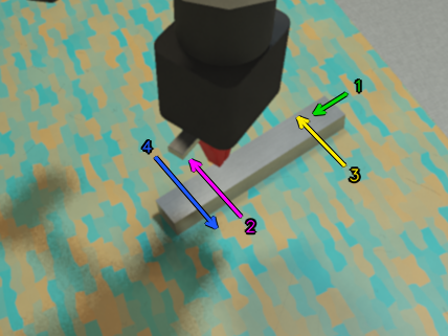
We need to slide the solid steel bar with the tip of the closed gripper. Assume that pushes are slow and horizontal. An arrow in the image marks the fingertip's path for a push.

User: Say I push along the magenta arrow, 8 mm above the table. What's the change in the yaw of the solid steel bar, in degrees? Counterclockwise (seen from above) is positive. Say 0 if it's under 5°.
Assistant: -33
